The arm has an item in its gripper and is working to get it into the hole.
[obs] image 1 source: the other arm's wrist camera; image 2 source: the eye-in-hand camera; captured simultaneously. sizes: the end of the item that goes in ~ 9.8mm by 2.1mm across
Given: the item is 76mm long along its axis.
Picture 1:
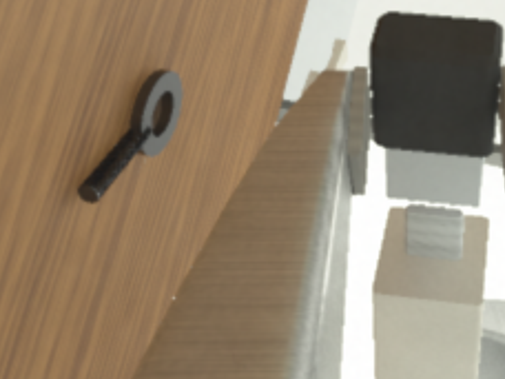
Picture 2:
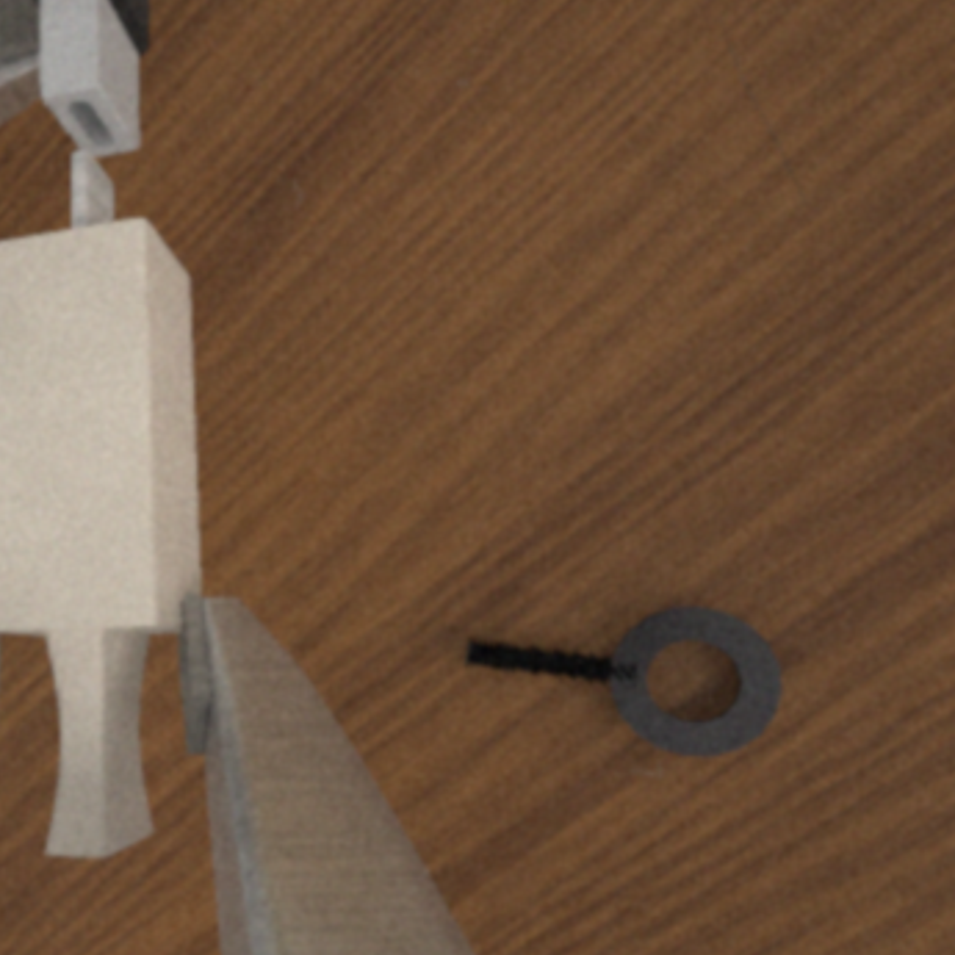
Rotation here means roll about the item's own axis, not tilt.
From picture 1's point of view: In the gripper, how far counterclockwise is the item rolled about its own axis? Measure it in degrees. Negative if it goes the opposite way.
-21

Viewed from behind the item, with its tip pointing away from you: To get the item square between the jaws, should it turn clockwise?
Yes

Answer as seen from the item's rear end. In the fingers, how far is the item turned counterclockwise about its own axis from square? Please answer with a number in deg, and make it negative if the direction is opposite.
21

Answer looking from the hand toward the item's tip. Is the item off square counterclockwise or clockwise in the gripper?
Counterclockwise
